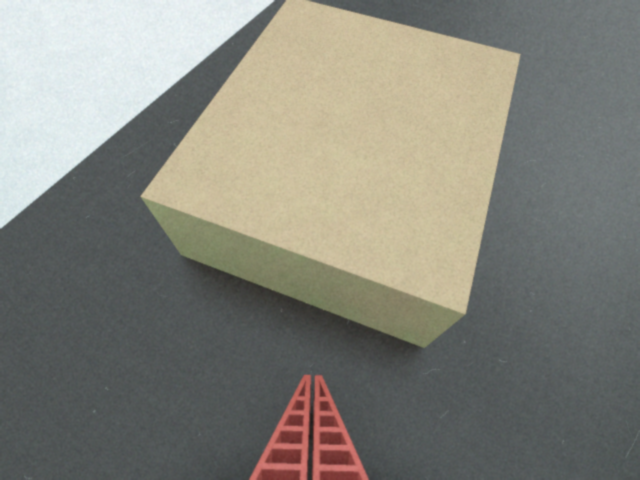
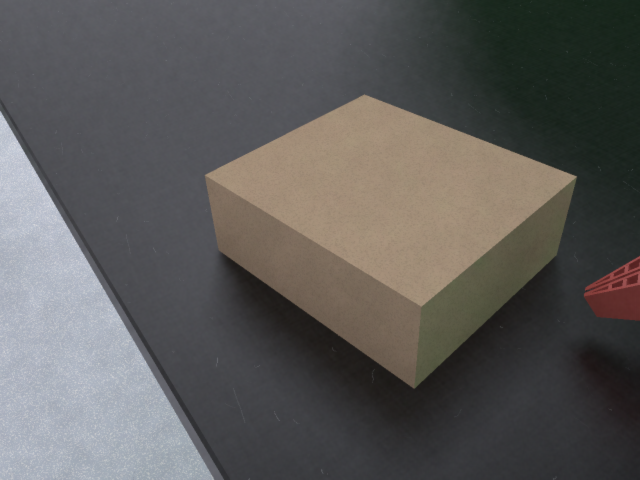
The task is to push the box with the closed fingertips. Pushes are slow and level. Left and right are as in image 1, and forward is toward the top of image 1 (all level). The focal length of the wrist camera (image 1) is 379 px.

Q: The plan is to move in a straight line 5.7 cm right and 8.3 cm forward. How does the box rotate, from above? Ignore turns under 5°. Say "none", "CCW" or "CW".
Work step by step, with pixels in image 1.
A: The push goes from [312, 388] to [422, 221].
In image 1, it goes mostly up.
The center of mass is at [350, 154]. Projected to the push's height, it's at [348, 166].
The push's line passes right of the center of mass.
Pushing up, right of the center of mass, turns it counterclockwise.
Answer: CCW

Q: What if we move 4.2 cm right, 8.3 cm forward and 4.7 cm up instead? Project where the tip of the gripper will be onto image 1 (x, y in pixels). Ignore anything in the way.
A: [413, 164]
